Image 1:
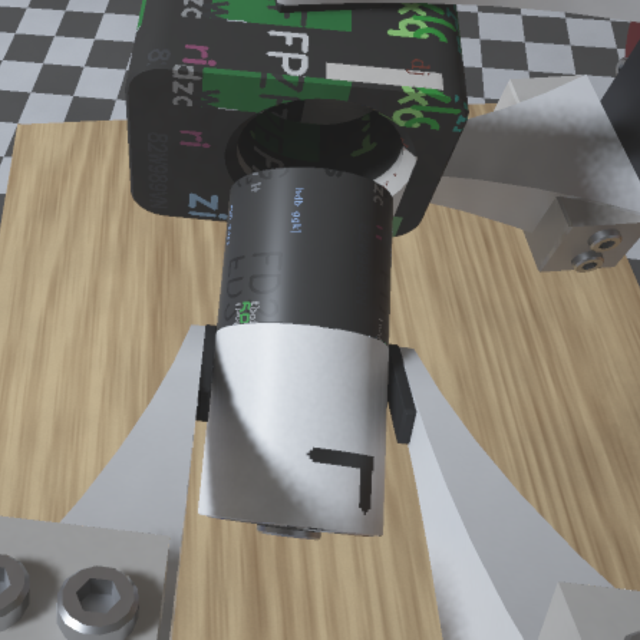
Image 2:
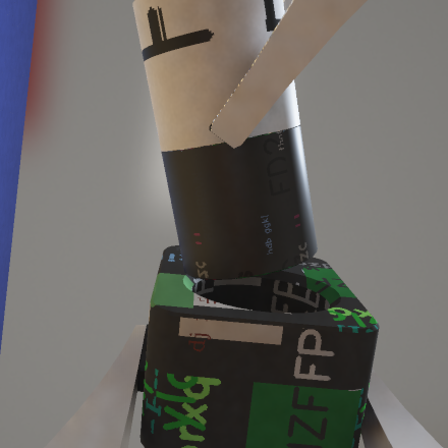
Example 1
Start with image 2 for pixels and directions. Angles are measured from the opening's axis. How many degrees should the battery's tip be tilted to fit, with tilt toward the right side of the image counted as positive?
-15°

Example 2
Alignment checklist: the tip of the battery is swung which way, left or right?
right

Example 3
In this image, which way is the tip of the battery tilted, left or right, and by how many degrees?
Right, 15 degrees

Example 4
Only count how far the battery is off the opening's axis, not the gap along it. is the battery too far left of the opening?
yes

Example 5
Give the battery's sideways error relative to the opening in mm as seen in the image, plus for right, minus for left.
-2.7 mm
